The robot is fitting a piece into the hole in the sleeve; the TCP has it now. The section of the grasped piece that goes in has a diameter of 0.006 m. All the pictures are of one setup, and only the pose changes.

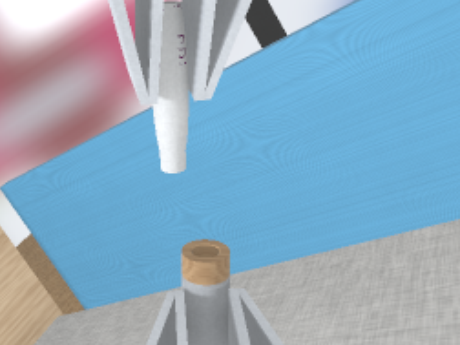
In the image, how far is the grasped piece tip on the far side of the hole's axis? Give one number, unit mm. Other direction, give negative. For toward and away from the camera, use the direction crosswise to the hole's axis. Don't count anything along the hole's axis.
6.6

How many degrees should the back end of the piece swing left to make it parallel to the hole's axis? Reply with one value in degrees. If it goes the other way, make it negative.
-1

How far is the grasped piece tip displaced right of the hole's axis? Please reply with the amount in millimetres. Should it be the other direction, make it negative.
-7.3

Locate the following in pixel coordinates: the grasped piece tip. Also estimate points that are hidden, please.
[173, 168]

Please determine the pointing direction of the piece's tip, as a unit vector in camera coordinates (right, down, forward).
[0.05, 0.94, 0.33]

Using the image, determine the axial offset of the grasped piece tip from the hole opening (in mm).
18.1 mm

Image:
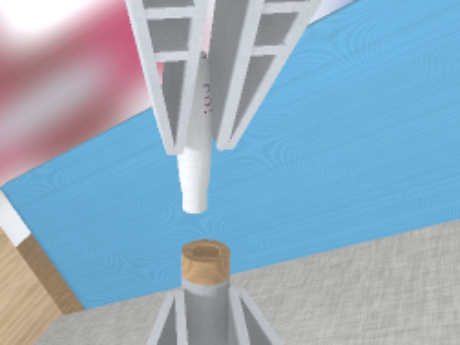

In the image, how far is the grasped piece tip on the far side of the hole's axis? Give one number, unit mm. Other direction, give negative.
8.6

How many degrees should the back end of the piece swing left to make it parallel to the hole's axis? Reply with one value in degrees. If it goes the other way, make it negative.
0

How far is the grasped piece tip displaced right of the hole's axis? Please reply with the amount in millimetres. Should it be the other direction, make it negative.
-2.5

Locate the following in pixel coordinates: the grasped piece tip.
[194, 208]

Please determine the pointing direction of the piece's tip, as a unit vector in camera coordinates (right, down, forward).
[0.03, 0.94, 0.34]

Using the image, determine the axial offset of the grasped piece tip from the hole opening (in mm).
6.9 mm

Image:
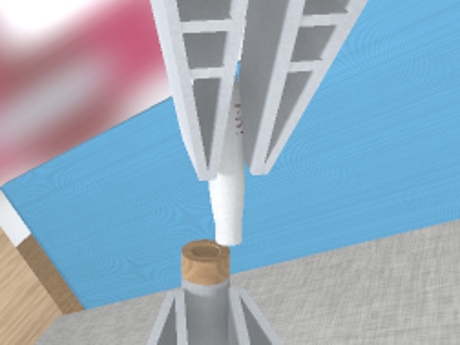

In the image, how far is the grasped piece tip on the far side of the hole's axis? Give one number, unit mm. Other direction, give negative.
-1.0

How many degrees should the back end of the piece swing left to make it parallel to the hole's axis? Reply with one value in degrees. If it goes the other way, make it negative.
-3

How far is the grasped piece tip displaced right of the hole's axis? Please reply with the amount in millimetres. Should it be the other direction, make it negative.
5.4

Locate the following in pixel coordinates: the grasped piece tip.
[229, 241]

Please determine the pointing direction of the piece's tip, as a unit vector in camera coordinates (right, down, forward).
[0.06, 0.99, 0.15]

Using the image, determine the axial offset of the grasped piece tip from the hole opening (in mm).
3.0 mm

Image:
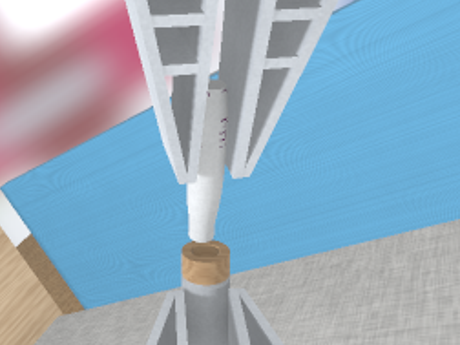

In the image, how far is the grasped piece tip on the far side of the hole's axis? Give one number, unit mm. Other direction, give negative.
2.5

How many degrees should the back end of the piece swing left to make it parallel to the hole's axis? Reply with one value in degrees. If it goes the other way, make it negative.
4

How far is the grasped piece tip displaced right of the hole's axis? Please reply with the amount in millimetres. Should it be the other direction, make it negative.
-1.0

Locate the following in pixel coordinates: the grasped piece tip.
[201, 235]

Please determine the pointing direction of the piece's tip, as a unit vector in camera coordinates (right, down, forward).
[-0.02, 0.88, 0.47]

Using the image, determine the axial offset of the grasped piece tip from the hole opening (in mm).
2.7 mm

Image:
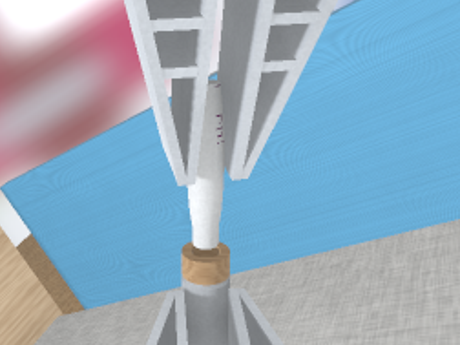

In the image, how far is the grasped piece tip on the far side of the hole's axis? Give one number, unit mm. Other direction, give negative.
0.0

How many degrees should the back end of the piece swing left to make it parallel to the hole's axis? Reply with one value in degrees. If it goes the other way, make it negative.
0

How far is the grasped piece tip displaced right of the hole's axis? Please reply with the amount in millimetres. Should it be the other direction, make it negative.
0.0

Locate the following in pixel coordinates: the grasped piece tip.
[205, 243]

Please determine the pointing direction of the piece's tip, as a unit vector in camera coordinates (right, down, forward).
[0.03, 0.95, 0.31]

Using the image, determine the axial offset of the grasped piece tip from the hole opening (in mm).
1.8 mm

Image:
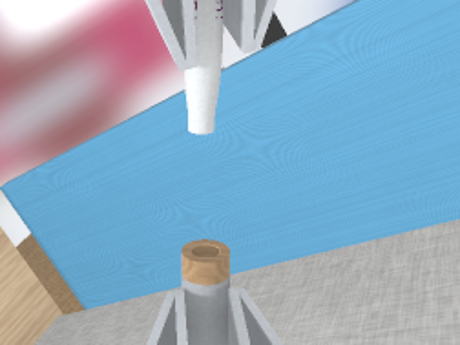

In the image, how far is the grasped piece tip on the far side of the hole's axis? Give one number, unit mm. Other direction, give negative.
4.7

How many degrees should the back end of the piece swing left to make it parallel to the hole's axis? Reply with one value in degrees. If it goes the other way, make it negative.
2

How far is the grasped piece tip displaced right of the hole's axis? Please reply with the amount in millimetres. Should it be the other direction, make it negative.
-0.9

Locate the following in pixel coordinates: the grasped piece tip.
[201, 130]

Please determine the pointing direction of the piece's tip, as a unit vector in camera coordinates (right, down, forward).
[0.00, 0.94, 0.33]

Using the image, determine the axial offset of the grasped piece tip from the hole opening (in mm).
27.9 mm

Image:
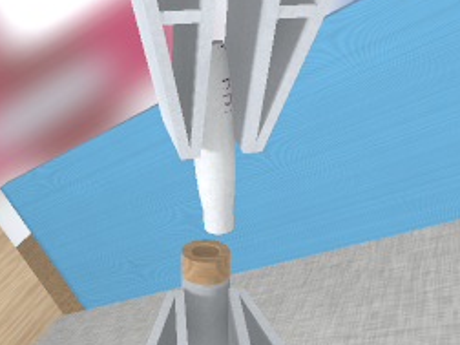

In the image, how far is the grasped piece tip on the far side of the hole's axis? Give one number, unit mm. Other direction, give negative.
-12.1

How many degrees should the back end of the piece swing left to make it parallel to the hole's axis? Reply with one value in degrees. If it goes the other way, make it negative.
-4

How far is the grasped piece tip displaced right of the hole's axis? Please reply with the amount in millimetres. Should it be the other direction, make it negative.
3.0

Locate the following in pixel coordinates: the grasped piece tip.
[219, 227]

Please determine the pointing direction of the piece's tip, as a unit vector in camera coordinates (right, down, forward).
[0.09, 0.94, 0.32]

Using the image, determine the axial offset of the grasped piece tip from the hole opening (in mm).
11.7 mm

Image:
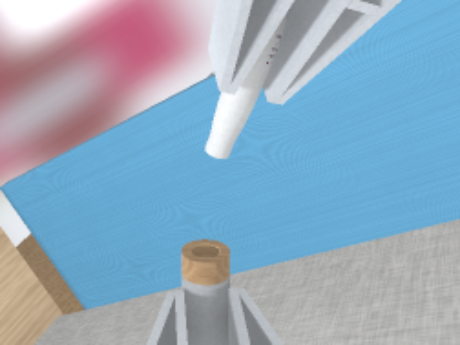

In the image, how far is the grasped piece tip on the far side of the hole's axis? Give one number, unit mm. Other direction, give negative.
10.7

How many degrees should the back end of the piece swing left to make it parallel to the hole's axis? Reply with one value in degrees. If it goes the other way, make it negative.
19

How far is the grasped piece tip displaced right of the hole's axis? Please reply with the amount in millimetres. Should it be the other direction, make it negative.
2.6

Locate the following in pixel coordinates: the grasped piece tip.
[216, 152]

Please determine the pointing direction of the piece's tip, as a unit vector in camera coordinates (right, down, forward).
[-0.29, 0.85, 0.43]

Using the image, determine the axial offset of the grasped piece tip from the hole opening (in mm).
20.6 mm
